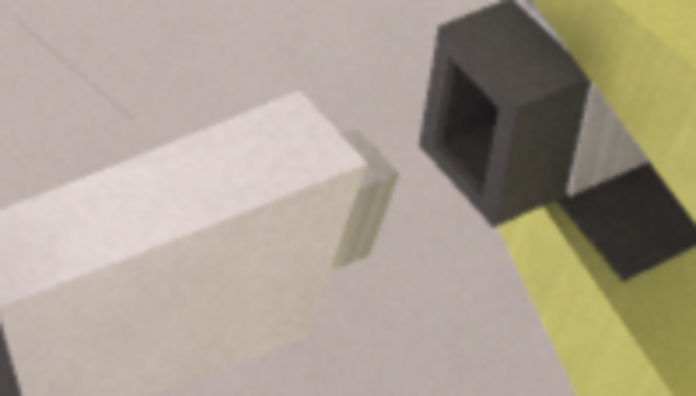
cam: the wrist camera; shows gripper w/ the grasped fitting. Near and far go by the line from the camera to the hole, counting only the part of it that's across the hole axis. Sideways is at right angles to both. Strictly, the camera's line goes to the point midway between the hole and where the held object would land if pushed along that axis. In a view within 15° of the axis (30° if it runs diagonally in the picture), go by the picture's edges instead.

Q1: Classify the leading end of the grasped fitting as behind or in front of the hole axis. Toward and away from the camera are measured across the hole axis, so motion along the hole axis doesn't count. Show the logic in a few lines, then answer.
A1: Tip at [365, 191], hole at [465, 127]
Gap along the axis ≈ 11.2 mm
Pushed straight in, it lands at [501, 134]
Its miss has a component of 28.9 px toward the viewer
Scale that way ≈ 7.3 px/mm
Offset = 28.9 / 7.3 = 4.0 mm
=> in front
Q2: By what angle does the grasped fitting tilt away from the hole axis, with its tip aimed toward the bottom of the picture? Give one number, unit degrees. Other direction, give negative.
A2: 1
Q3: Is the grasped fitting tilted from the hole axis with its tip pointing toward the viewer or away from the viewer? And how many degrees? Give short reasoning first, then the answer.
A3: If it were straight, the grasped fitting would be seen about 63° from end-on
It's seen about 54° from end-on
Its back end leans 63 - 54 = 9° toward the viewer, so its tip points away from the viewer
=> away, 9 degrees
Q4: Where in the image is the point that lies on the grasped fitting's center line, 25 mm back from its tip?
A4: [57, 311]
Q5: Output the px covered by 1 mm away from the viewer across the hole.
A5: 7.1
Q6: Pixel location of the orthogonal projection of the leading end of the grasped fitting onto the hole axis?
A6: [332, 182]
